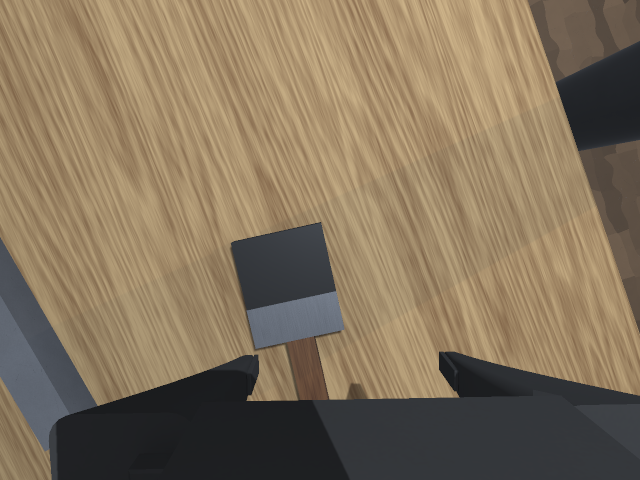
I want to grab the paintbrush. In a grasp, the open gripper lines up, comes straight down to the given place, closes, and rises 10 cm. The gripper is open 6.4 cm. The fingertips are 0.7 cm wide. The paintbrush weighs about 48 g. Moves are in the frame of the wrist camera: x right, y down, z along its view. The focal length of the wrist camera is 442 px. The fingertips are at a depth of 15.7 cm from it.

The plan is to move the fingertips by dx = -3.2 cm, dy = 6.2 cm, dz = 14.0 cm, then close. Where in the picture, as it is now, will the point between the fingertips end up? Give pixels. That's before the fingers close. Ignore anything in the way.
[288, 396]

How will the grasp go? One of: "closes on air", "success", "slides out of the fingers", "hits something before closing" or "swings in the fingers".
success

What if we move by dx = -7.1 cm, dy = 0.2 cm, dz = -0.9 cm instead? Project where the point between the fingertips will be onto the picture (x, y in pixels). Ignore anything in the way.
[139, 376]

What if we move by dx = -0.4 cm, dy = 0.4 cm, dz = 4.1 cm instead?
[333, 344]
